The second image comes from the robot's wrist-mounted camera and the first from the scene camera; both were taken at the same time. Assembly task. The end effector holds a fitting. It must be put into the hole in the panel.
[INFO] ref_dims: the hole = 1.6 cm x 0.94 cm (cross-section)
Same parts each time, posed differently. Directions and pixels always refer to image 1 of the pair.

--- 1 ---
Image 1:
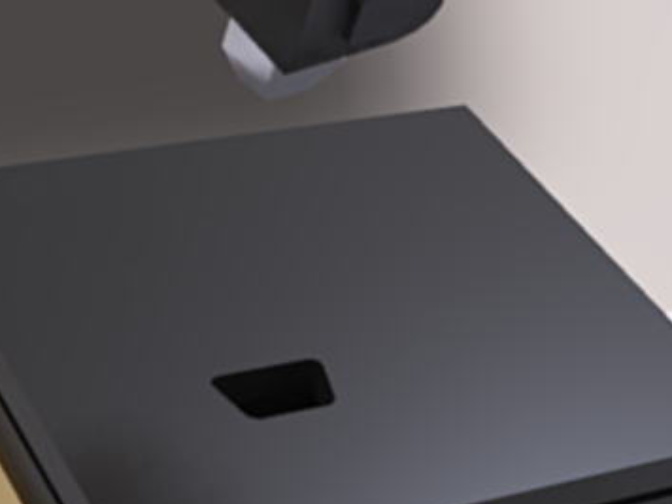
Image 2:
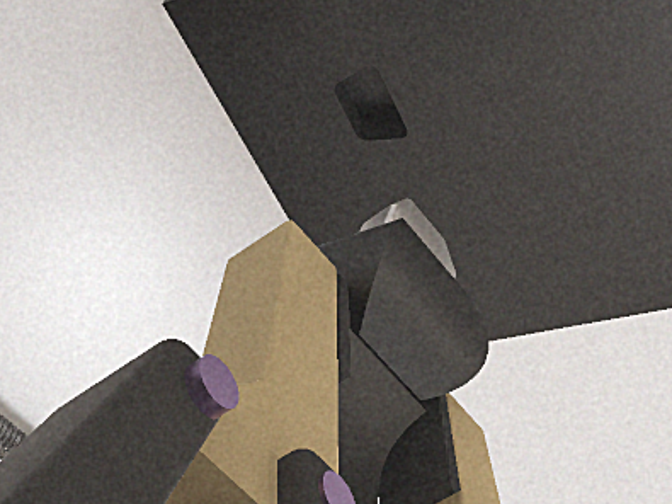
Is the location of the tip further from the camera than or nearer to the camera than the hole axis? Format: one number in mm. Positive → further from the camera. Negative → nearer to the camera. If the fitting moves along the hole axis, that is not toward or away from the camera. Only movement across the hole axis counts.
+11.2
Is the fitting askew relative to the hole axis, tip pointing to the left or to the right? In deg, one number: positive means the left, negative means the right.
+7.4
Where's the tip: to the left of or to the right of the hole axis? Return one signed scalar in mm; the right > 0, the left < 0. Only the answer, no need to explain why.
-7.1

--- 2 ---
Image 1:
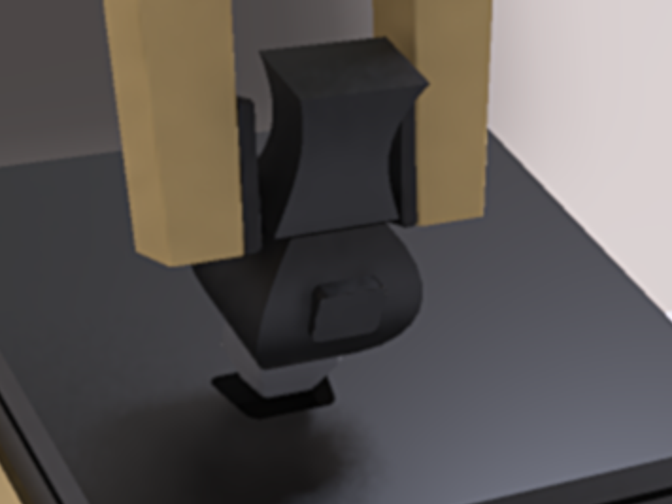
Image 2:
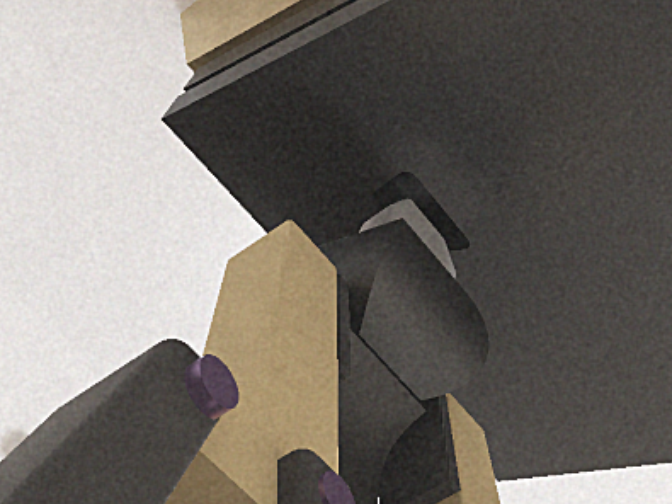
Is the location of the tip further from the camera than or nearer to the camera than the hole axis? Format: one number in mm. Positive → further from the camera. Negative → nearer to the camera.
0.0
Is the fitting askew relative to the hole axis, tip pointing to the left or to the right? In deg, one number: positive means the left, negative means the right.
0.0
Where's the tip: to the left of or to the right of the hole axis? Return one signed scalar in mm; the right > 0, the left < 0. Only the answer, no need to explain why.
0.0
